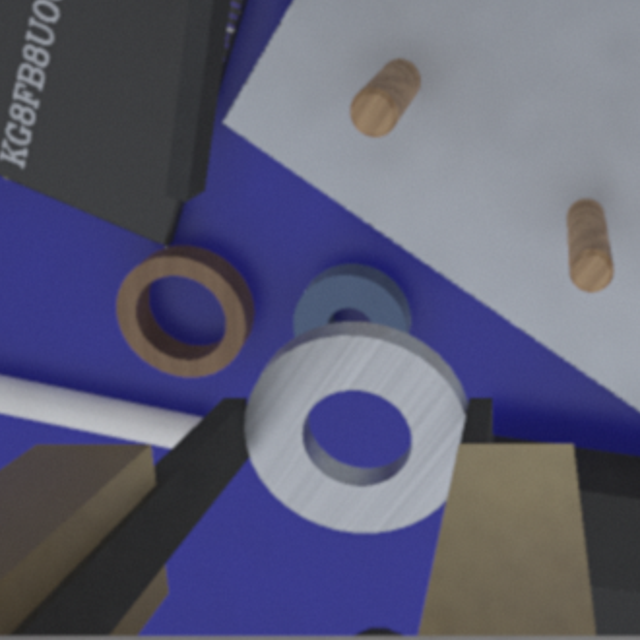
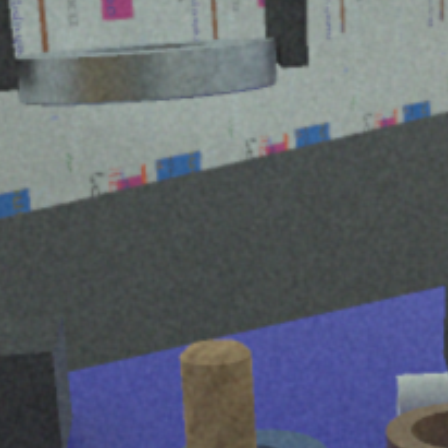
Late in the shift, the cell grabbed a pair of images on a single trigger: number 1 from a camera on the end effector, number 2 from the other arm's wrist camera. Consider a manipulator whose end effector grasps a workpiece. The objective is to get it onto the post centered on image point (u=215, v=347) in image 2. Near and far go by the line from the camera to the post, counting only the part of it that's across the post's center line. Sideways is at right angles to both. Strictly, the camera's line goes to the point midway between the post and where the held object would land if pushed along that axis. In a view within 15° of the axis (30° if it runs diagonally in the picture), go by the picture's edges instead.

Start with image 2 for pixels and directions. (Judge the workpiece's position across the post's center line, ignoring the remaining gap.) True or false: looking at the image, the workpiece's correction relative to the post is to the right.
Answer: True
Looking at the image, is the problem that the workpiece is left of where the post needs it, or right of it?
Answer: It's left of it.
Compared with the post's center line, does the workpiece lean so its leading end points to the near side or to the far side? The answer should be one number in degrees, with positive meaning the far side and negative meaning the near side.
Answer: -1
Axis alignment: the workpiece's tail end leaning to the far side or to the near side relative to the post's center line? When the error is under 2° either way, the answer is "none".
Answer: none
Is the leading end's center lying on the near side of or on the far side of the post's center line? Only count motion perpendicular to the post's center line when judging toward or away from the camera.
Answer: far side
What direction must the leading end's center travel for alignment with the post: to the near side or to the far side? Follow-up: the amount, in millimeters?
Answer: 43.2 mm to the near side
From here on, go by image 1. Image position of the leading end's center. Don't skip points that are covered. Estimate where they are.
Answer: (362, 422)
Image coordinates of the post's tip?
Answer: (373, 113)
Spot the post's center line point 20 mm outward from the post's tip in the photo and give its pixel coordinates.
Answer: (352, 139)
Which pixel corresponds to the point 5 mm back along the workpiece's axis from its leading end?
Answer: (358, 436)
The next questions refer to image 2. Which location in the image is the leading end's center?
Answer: (149, 91)
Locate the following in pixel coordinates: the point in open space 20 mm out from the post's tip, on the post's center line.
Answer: (203, 162)
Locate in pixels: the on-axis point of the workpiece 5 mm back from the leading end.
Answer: (145, 53)
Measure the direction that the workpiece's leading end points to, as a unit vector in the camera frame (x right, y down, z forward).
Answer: [0.06, 0.96, 0.26]
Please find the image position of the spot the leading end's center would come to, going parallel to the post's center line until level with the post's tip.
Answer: (162, 265)
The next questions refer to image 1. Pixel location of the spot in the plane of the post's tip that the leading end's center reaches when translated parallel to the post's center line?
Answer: (383, 363)
